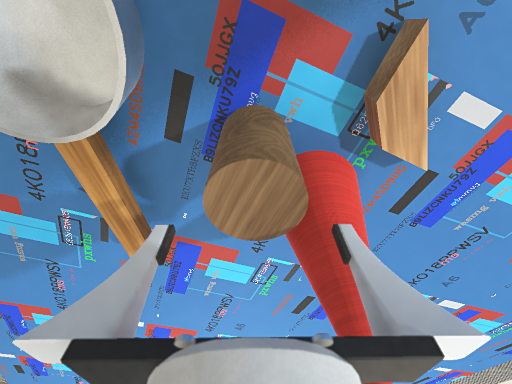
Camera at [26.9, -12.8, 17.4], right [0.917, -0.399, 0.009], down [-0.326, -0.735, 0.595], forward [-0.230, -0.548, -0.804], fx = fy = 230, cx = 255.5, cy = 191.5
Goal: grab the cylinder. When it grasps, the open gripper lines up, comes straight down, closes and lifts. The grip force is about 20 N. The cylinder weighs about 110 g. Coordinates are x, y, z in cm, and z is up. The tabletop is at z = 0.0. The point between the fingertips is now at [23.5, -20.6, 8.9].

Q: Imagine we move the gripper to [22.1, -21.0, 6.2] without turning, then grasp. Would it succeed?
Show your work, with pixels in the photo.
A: Open fingertips: [171, 208] and [299, 207]
Their height above the table: 6.2 cm
Way in: clear.
The fingers overlap it by 2.0 cm from their tips.
They meet a corner or a slope.
That's too steep for friction to hold.
Answer: No.

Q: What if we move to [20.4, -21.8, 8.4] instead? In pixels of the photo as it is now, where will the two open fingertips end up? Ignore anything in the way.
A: [146, 250] and [283, 249]

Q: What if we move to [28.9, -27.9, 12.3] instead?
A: [329, 336] and [485, 335]

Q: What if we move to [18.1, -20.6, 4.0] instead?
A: [132, 200] and [242, 200]

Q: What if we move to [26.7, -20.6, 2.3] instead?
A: [238, 148] and [352, 147]
